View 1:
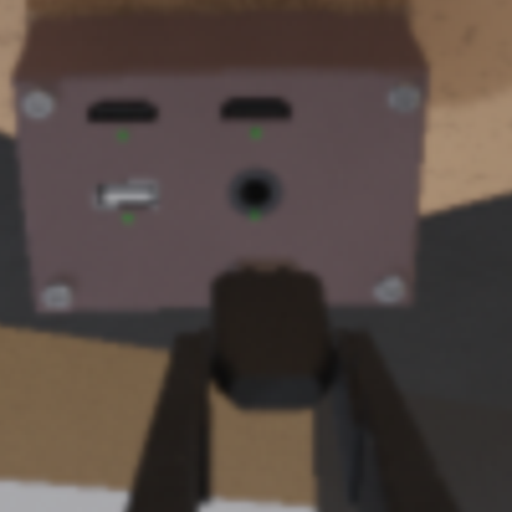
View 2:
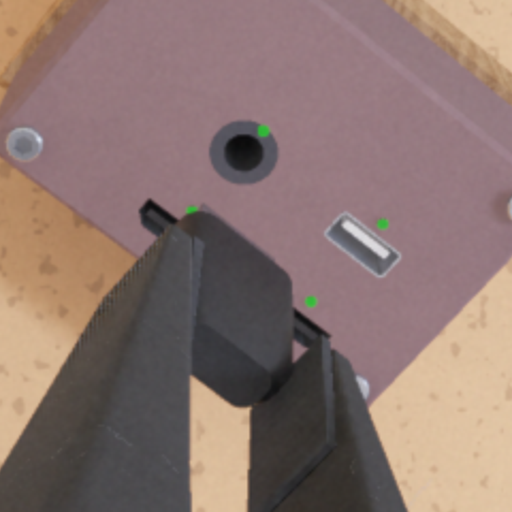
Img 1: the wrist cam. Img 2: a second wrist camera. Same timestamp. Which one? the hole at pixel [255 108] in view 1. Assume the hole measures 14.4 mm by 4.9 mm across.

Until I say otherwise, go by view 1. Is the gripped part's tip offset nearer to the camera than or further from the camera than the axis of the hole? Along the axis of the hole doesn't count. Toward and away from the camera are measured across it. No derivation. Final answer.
Further
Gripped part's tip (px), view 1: [264, 268]
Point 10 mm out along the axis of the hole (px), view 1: [257, 127]
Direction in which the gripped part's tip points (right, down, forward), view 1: [-0.04, -0.66, 0.75]
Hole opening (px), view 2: [173, 232]
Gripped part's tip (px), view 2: [229, 240]
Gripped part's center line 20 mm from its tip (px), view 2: [225, 299]
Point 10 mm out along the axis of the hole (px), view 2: [169, 256]
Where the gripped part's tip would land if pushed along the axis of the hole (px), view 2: [235, 158]
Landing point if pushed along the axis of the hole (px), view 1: [257, 185]
